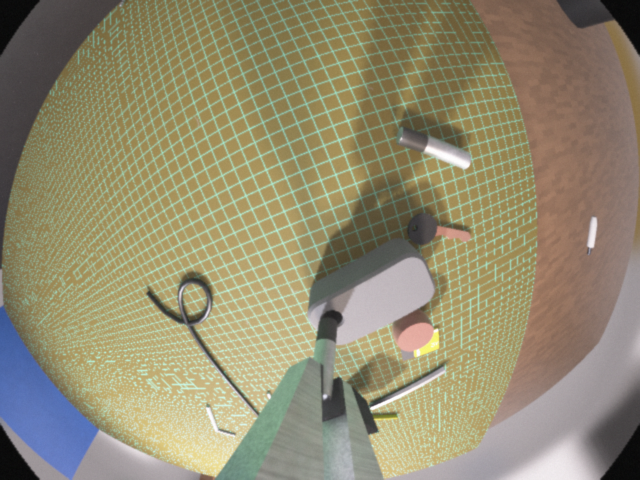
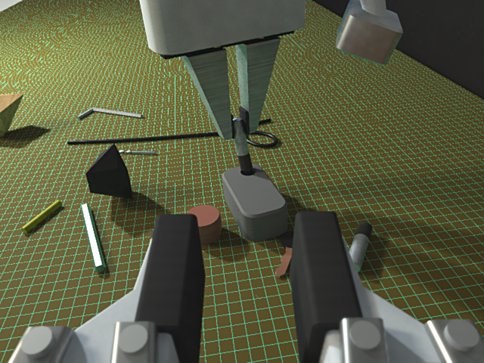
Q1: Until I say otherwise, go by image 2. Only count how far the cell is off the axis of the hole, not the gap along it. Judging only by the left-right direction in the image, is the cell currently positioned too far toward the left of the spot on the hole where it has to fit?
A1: Yes
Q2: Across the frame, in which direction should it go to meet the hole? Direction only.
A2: right
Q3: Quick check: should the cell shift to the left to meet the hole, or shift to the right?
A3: It should shift to the right.
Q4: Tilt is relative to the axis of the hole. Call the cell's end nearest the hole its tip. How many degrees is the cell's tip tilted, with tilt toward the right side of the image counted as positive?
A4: 9°
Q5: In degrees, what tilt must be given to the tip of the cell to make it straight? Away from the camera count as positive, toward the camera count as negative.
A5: +8°
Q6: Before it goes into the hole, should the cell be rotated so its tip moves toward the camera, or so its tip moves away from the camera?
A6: It should be rotated so its tip moves away from the camera.
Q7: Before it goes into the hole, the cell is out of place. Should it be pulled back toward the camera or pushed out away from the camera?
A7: Pulled back
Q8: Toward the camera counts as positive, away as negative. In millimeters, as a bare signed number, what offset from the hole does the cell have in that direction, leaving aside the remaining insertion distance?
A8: -2.8
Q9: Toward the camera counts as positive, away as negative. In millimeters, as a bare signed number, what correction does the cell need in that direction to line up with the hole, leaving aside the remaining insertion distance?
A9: 2.8
